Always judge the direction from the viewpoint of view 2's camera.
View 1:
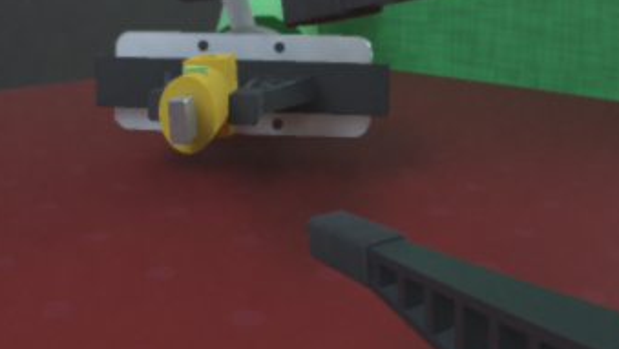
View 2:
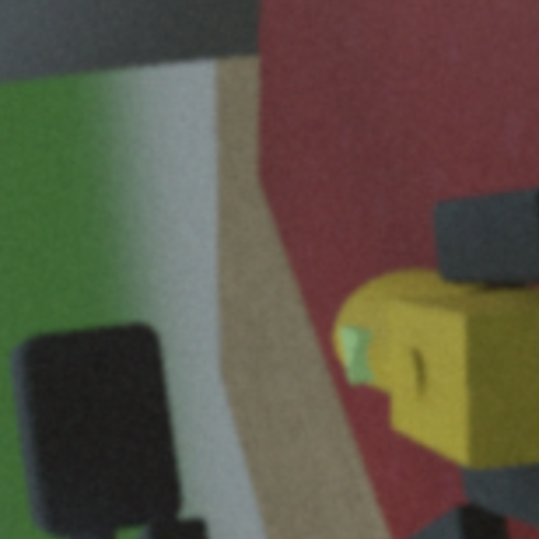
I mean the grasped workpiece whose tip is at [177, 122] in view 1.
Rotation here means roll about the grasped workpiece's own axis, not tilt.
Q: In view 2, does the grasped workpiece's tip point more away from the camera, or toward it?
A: Away
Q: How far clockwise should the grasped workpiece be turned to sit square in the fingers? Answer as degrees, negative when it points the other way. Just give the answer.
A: -4
